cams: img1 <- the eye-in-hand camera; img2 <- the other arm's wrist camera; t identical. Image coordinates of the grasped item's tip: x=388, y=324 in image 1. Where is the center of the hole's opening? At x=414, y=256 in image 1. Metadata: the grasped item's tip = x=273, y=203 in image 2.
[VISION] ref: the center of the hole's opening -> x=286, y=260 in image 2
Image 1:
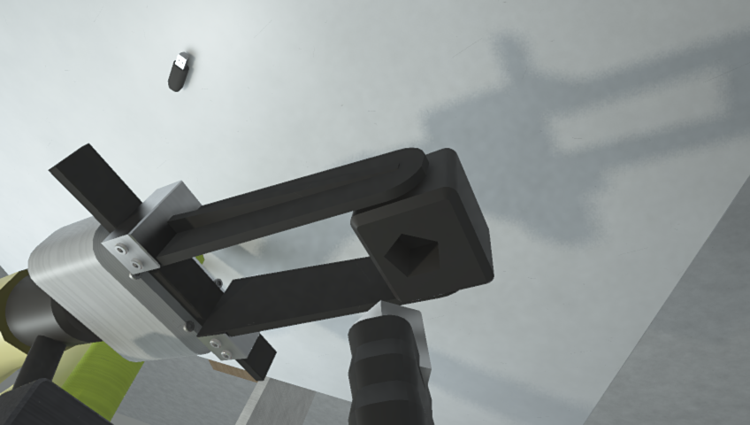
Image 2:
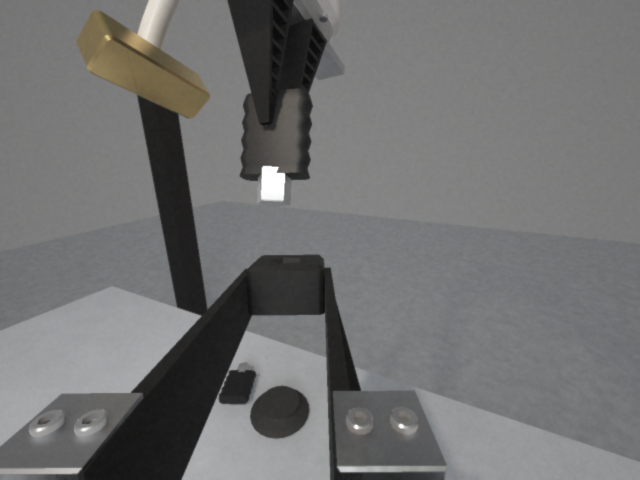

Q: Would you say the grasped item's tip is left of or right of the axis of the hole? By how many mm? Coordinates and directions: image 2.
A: Left, 5.5 mm

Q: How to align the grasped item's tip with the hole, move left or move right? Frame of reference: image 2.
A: Right

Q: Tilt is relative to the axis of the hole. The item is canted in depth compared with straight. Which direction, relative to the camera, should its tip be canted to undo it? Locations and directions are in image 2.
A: Away from the camera

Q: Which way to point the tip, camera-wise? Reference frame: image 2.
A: Away from the camera.

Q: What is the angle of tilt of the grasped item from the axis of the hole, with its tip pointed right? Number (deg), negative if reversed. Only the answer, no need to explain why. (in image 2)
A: -4.3

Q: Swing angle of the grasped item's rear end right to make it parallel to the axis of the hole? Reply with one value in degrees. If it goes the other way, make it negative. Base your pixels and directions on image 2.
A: -4.3

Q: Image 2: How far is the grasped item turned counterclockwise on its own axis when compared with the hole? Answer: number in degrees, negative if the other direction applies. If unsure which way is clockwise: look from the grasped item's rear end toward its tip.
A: -12.9

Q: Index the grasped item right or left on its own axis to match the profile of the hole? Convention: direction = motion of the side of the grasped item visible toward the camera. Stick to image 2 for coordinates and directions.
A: Right

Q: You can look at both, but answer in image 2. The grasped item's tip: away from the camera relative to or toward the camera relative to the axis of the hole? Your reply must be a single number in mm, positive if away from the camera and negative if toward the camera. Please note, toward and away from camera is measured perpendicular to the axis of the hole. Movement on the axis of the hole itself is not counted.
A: -1.7
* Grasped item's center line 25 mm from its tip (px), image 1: x=398, y=421
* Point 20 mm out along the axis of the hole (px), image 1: x=409, y=306
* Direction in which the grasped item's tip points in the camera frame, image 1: [-0.05, -0.57, 0.82]
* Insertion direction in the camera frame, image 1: [0.14, -0.59, 0.79]
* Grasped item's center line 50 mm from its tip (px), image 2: x=277, y=107
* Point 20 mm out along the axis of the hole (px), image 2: x=284, y=222
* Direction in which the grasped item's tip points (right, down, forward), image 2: [-0.04, 1.00, -0.04]
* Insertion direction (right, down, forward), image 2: [0.01, 0.99, 0.15]
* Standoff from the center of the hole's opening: 29.8 mm
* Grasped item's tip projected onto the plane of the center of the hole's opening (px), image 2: x=275, y=261
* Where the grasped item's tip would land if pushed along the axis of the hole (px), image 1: x=399, y=245

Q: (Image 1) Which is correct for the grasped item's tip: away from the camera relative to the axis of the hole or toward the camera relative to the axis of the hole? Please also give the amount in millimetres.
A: Toward, 3.4 mm

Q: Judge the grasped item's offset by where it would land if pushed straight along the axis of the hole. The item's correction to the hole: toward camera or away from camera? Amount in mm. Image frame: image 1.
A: Away from camera, 3.4 mm.
